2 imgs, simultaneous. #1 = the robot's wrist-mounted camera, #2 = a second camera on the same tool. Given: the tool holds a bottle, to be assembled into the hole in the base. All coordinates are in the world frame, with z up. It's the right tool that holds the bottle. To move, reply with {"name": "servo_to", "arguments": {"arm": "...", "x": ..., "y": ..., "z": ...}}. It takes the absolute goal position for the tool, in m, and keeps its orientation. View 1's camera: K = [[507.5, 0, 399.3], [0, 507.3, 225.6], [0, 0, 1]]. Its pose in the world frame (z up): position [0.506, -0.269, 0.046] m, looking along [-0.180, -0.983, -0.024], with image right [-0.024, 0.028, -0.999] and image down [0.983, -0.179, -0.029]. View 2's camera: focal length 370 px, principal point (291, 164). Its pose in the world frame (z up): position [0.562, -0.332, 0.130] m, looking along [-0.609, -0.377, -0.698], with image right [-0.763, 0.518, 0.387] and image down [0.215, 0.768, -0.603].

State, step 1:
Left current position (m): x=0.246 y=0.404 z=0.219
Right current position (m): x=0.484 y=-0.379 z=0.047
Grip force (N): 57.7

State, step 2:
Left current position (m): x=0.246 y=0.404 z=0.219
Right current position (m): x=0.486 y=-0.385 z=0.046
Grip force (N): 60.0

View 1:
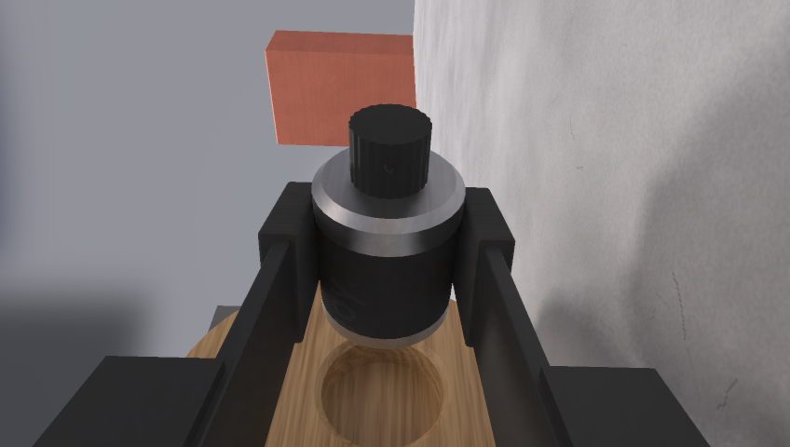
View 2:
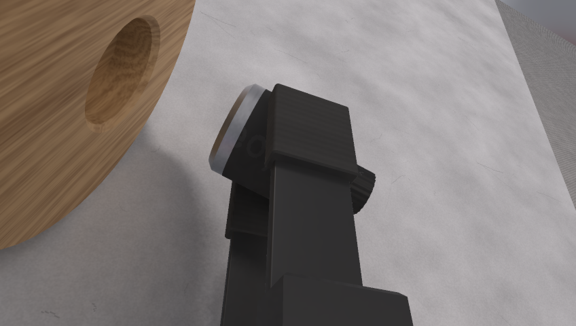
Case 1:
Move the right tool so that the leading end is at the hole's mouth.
{"name": "servo_to", "arguments": {"arm": "right", "x": 0.509, "y": -0.410, "z": 0.046}}
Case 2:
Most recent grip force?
60.0 N
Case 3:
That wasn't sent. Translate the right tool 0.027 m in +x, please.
{"name": "servo_to", "arguments": {"arm": "right", "x": 0.513, "y": -0.385, "z": 0.046}}
